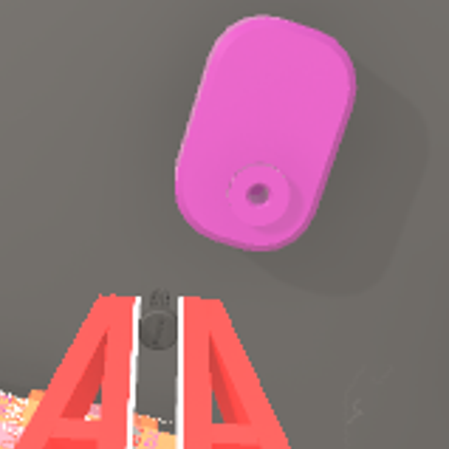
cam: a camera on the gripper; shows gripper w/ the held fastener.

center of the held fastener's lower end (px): (159, 296)
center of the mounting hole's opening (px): (259, 195)
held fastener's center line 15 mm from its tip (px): (158, 325)
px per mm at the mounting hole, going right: 5.6
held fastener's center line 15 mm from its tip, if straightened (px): (158, 325)
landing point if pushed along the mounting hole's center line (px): (161, 243)

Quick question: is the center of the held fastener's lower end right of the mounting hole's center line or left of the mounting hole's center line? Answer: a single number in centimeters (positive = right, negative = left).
-1.75

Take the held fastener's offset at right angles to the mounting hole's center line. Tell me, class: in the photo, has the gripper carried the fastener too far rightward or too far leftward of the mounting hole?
It has carried it too far leftward.

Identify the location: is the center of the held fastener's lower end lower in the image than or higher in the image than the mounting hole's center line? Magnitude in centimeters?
lower, 0.87 cm

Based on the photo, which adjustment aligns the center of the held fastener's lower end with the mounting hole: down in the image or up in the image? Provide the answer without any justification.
up
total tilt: 0.2°
